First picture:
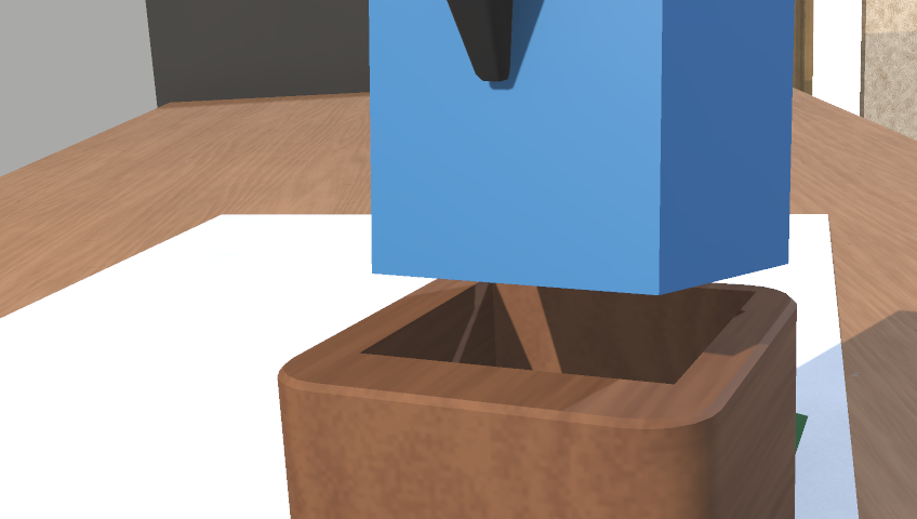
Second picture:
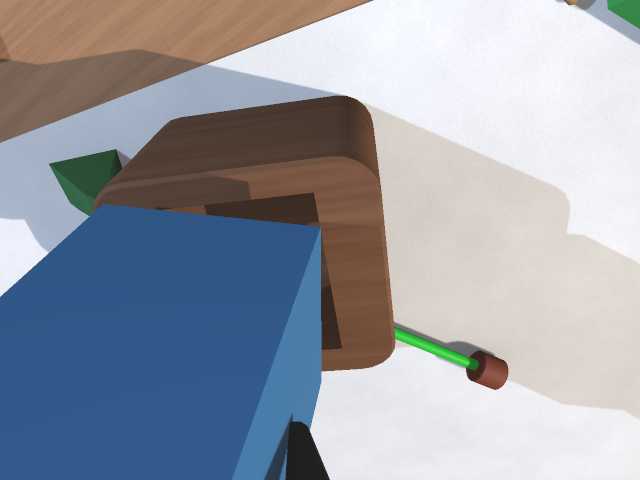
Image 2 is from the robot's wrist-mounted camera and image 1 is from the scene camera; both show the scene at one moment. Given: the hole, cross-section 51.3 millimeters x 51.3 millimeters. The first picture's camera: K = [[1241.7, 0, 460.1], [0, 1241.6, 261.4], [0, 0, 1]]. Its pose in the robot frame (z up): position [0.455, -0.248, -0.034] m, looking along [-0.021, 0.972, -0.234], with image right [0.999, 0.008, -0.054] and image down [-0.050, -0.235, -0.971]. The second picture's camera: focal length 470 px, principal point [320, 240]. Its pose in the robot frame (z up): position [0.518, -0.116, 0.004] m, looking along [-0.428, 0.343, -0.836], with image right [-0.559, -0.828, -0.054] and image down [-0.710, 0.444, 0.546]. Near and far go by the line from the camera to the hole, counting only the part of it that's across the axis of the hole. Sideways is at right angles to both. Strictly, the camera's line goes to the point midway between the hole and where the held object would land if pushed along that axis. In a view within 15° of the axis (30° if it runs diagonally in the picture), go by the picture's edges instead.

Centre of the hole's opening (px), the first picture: [568, 320]
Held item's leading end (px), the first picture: [586, 268]
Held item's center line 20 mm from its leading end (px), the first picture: [587, 146]
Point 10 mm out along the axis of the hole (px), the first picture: [566, 262]
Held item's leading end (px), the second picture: [222, 300]
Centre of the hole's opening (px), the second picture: [235, 287]
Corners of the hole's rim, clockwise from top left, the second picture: [109, 215], [313, 192], [342, 348], [175, 360]
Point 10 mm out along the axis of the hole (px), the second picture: [227, 312]
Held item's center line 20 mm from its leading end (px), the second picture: [188, 362]
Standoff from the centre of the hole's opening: 9 mm
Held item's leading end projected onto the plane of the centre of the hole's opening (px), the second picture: [229, 278]
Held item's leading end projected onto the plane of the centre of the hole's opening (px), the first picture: [588, 321]

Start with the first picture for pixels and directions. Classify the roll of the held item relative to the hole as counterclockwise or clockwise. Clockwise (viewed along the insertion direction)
Clockwise

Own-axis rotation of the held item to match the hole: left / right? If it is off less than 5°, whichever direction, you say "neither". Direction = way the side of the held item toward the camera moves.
Right

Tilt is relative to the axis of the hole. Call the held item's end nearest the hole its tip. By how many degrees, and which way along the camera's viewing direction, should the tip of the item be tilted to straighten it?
8.0° away from the camera

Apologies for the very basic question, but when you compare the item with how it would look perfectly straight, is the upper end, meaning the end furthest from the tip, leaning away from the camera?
Yes

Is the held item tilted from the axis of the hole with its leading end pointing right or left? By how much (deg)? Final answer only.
2.2° left

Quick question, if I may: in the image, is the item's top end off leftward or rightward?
It is off 2.2° rightward.

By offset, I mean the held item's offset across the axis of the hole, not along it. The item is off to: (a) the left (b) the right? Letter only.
b

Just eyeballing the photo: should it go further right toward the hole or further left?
It should go further left.
